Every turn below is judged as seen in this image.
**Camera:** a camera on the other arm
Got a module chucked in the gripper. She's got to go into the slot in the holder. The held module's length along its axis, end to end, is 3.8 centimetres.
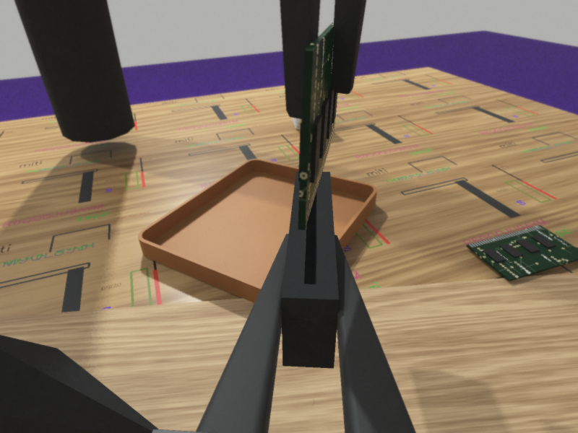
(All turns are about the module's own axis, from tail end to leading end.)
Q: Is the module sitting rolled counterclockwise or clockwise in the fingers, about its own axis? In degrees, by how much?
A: 17° counterclockwise
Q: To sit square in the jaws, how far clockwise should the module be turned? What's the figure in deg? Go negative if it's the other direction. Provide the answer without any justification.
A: +17
